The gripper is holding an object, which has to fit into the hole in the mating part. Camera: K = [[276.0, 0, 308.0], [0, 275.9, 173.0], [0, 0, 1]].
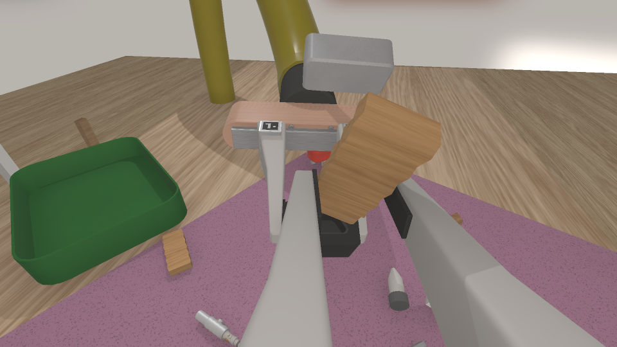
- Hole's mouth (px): (321, 222)
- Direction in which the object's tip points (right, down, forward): [-0.27, 0.51, 0.81]
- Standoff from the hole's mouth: 26 mm
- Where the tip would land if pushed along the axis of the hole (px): (323, 227)
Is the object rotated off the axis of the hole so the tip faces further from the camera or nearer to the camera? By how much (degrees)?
Nearer, 7°
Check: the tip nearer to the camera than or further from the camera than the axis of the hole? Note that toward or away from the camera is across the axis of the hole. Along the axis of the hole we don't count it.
Nearer
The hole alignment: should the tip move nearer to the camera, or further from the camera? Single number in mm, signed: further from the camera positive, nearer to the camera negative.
2
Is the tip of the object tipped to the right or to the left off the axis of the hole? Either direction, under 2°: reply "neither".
Left
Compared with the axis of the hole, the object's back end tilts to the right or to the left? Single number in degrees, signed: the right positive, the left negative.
10
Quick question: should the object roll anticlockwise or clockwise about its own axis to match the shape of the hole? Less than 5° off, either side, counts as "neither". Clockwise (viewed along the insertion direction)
Anticlockwise
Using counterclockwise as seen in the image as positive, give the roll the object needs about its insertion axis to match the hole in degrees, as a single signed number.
18
